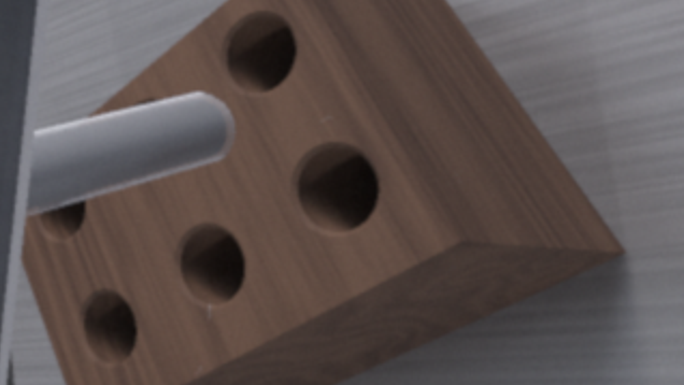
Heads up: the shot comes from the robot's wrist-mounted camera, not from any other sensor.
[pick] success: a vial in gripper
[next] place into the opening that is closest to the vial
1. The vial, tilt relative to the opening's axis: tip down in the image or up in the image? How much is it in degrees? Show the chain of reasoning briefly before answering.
Tip at [207, 126]
30 mm back along its center line: [71, 162]
If it were straight, that would be at [71, 107]
The difference has a component of 54.4 px down in the image
At about 6.75 px/mm, that's 54.4 / 6.75 = 8.1 mm
Its back end leans asin(8.1 / 30) = 16° that way, so its tip points up in the image
Answer: up, 16 degrees

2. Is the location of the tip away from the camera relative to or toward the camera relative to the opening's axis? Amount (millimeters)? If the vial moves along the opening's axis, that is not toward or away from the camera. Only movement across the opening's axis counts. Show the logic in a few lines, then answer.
Tip at [207, 126], opening at [334, 189]
Gap along the axis ≈ 31.0 mm
Pushed straight in, it lands at [325, 142]
Its miss has a component of 13.4 px away from the camera
Scale that way ≈ 5.44 px/mm
Offset = 13.4 / 5.44 = 2.5 mm
Answer: away, 2.5 mm

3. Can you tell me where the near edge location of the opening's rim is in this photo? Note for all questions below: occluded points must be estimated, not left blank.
[376, 194]

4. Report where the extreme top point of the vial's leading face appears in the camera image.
[205, 95]

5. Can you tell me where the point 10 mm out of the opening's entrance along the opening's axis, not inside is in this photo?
[297, 185]

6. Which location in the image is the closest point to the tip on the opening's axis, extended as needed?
[214, 176]
